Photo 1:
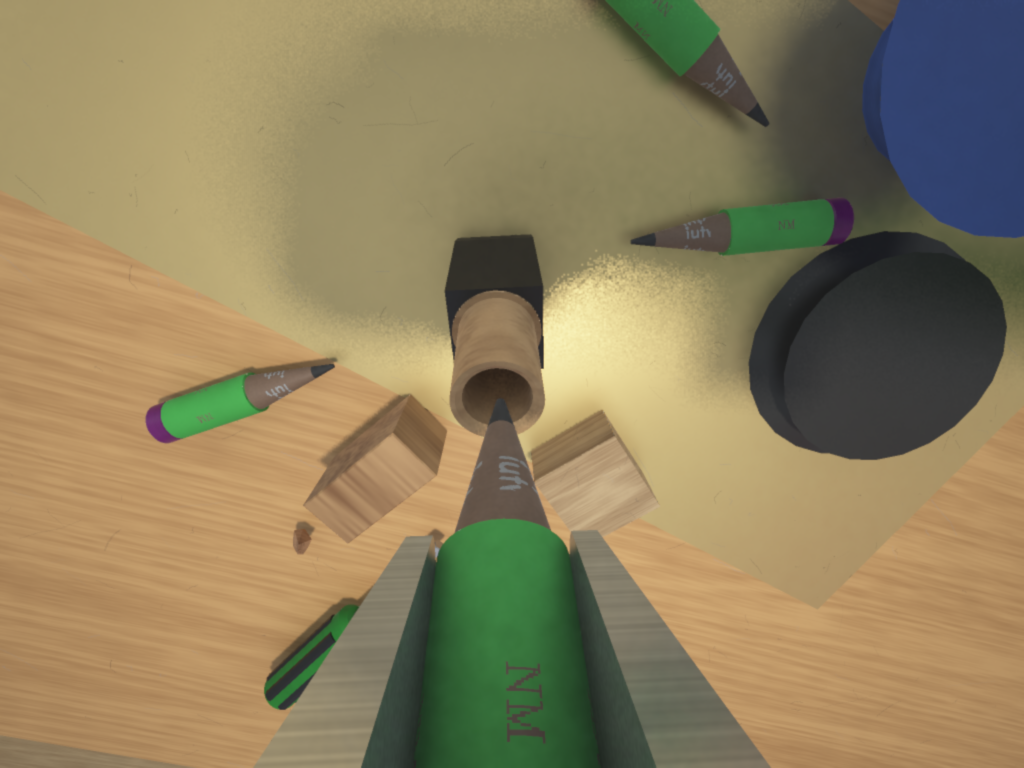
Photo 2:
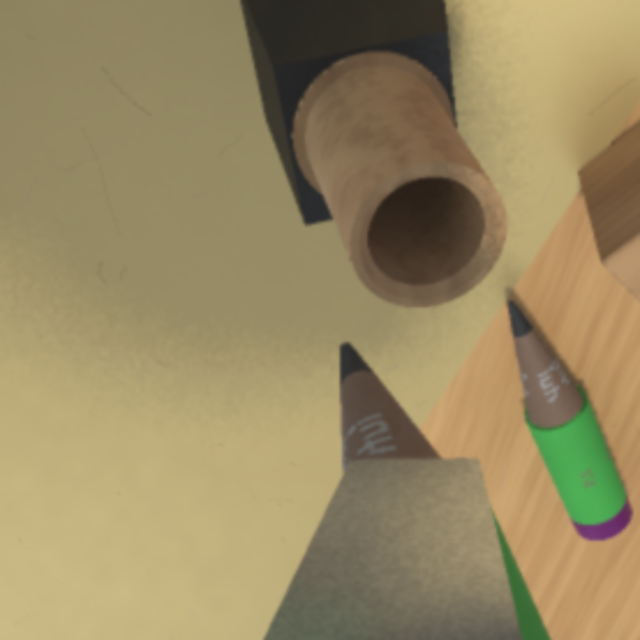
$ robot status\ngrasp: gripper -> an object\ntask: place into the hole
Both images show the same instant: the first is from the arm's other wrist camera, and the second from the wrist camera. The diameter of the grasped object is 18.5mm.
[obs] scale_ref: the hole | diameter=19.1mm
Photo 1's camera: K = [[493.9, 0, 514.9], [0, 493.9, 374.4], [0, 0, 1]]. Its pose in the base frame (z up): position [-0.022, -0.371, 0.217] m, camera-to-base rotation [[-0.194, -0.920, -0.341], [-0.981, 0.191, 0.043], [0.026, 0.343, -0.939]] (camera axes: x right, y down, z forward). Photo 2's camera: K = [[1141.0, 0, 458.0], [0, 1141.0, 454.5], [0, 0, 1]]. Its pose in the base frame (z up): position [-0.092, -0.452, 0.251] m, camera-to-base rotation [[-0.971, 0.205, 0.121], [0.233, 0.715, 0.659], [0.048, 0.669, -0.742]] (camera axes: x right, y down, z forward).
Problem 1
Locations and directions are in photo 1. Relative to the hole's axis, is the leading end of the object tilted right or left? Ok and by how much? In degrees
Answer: 0°

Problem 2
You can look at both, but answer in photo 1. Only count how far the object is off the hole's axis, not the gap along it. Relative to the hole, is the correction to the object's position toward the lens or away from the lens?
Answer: Away from the lens

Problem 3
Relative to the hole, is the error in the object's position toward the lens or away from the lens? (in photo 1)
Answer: Toward the lens

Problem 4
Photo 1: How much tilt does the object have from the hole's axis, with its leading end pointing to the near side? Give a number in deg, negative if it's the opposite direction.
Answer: 0
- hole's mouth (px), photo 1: (497,401)
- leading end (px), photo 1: (500,402)
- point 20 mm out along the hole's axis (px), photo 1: (497,453)
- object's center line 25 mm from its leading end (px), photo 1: (502,495)
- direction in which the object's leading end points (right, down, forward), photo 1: [-0.04, -0.55, 0.83]
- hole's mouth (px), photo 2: (429,238)
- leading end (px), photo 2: (345,347)
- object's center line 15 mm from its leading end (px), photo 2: (370,414)
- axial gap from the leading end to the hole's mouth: 25.1 mm
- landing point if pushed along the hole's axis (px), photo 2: (312,255)
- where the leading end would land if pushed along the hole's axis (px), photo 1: (499,340)
